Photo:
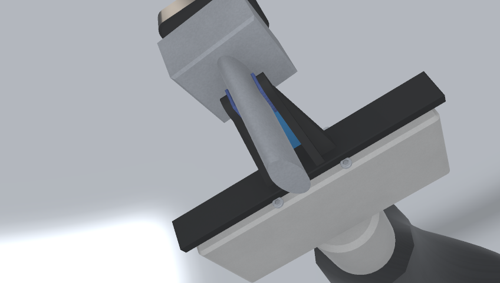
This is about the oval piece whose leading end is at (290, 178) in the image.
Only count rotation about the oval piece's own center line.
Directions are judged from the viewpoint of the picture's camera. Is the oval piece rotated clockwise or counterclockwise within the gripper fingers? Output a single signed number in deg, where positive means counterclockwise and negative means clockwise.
5.0
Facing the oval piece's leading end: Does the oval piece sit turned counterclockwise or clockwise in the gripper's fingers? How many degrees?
Counterclockwise, 5.0°
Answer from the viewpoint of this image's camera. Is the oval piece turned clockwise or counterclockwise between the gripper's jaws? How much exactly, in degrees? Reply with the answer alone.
Counterclockwise, 5.0°
